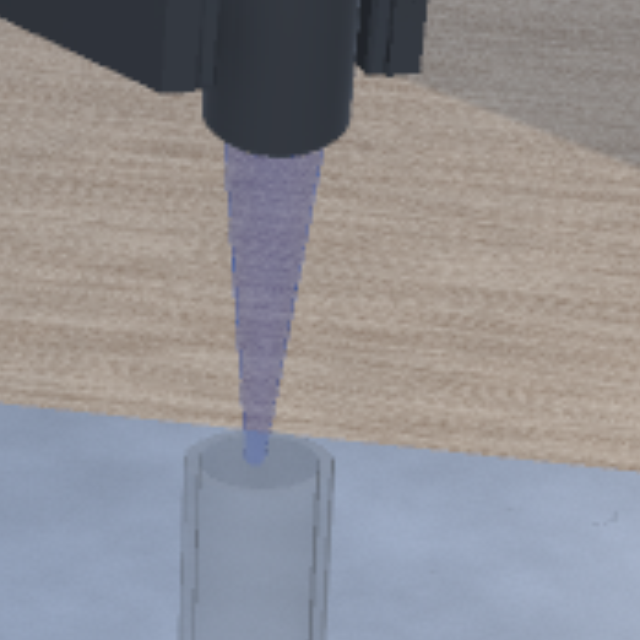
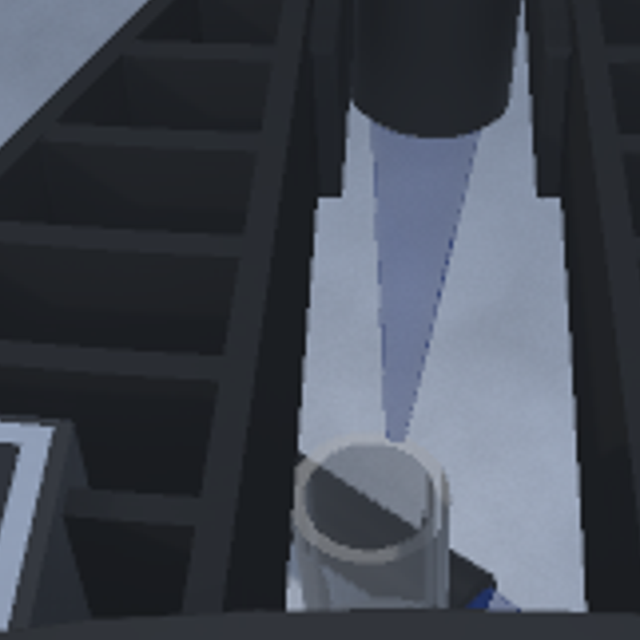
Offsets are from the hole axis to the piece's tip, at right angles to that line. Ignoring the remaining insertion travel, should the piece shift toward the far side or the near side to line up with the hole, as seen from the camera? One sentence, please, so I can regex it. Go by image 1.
It should shift toward the far side.
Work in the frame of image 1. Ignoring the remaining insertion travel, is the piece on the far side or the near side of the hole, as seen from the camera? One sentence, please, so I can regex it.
It is on the near side.
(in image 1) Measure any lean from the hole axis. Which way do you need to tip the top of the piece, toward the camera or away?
away
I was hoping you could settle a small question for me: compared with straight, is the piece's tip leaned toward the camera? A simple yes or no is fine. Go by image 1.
No
